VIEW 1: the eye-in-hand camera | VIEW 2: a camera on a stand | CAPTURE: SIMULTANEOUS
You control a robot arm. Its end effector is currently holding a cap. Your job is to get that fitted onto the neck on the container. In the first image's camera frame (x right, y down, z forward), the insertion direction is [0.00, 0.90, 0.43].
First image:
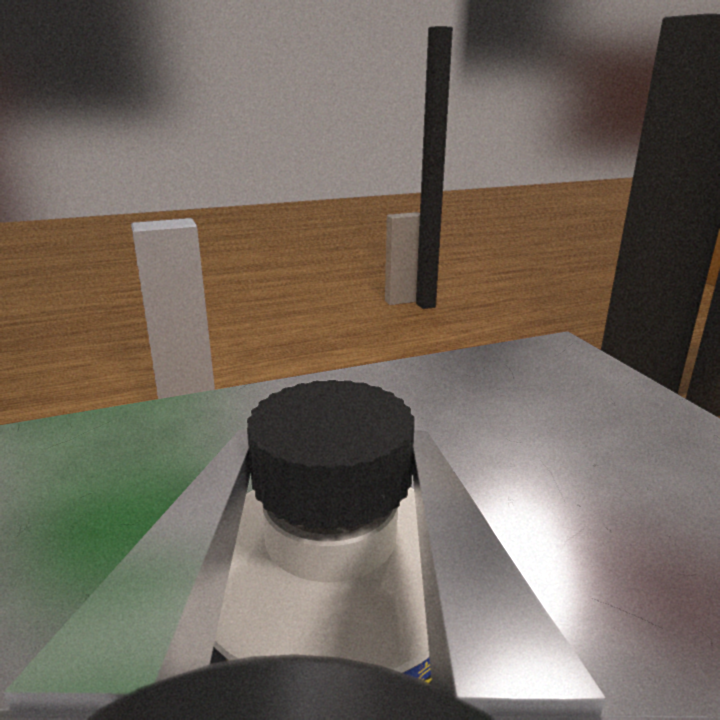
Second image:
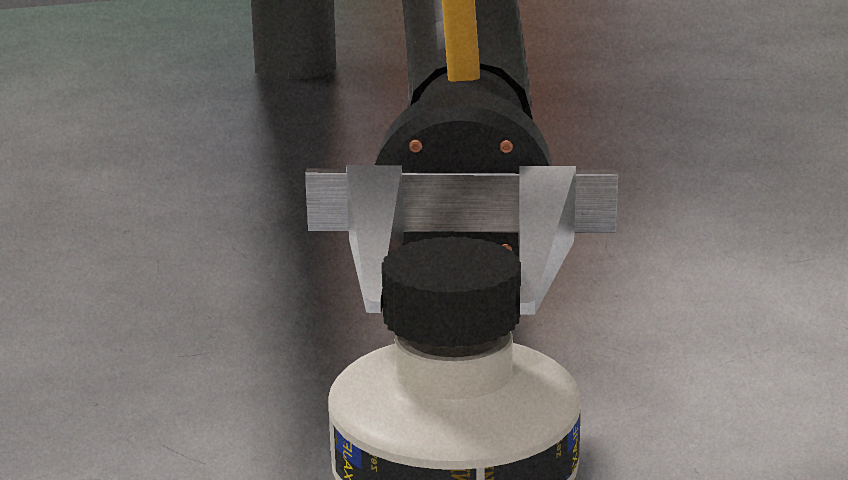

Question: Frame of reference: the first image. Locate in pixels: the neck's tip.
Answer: (330, 496)

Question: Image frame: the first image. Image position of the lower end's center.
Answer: (332, 475)

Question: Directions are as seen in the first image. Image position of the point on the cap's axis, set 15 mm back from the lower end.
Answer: (331, 429)

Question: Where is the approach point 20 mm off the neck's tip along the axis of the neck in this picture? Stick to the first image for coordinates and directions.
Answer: (329, 436)

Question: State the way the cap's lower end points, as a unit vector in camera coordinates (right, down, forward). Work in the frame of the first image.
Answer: [0.00, 0.90, 0.43]

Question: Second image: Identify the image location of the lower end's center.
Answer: (451, 316)

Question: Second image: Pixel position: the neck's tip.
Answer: (453, 334)

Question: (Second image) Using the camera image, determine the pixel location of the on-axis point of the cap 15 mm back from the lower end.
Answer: (451, 273)

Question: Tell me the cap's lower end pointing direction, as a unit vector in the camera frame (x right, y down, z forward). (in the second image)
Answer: [0.01, 0.93, 0.38]

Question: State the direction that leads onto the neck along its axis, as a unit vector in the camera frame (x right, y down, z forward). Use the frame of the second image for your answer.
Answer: [0.01, 0.93, 0.38]

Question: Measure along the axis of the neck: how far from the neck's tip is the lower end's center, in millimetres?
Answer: 6.9 mm

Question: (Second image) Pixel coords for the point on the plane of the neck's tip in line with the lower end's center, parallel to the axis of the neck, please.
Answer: (451, 335)

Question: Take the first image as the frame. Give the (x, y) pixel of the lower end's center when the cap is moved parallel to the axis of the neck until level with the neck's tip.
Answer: (332, 495)

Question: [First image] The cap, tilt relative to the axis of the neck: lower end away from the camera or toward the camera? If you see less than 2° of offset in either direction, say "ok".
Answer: ok

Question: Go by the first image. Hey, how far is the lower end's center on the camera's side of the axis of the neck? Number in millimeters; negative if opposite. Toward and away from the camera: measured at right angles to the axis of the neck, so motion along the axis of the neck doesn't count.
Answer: -0.2

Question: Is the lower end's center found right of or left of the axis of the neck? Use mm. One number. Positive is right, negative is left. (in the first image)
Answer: 0.6
